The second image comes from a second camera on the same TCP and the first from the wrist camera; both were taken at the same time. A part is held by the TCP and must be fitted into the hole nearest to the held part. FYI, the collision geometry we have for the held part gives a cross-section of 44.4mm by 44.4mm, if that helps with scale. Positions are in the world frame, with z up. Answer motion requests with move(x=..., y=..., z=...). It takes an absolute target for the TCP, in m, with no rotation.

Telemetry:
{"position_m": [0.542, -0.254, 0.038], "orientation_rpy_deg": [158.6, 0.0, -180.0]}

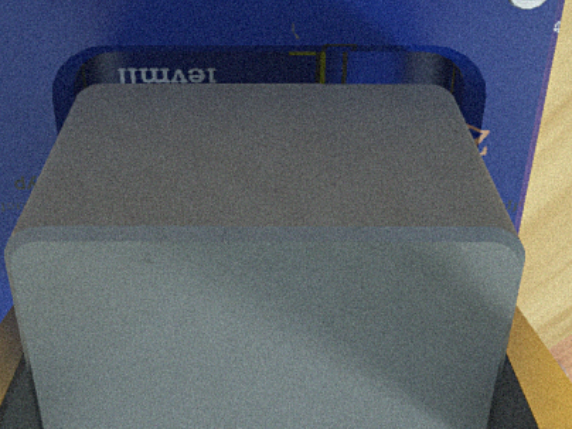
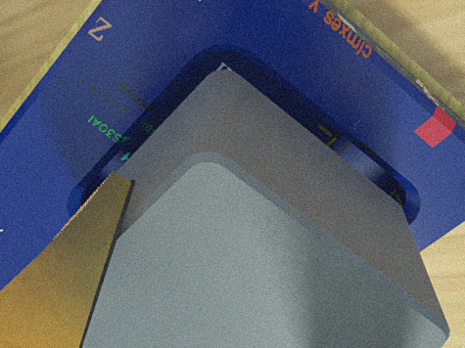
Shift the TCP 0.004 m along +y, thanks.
move(x=0.542, y=-0.250, z=0.038)
